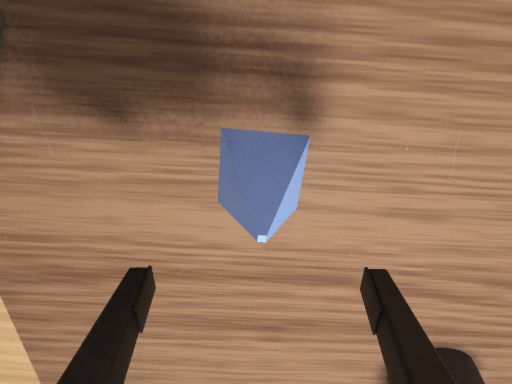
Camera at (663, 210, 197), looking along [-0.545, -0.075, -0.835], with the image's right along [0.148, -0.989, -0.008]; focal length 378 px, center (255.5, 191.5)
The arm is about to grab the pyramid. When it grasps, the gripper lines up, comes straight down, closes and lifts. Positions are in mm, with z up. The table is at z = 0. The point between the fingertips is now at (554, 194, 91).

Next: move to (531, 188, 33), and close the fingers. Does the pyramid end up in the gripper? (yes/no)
no

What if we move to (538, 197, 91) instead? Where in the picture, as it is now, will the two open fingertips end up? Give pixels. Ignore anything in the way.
(146, 303) and (343, 304)

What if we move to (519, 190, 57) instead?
(177, 276) and (334, 278)
